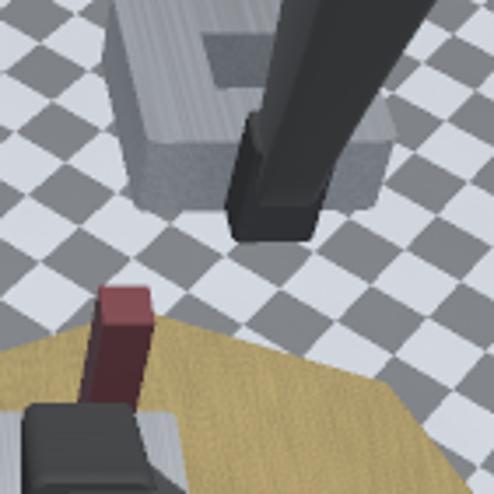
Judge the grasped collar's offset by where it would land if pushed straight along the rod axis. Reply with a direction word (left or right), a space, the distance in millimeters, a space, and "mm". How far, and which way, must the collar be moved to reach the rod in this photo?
left 11.2 mm
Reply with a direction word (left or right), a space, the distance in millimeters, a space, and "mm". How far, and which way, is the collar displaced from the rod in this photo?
right 11.2 mm
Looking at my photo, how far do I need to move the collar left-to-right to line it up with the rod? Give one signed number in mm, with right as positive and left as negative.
-11.2 mm
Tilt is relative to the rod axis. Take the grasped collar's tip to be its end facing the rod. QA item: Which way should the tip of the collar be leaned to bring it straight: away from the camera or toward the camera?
The tip should be leaned 2° away from the camera.
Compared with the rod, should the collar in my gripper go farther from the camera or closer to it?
It should go closer to the camera.
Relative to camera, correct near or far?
Near
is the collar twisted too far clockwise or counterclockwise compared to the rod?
counterclockwise
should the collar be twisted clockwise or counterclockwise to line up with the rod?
clockwise
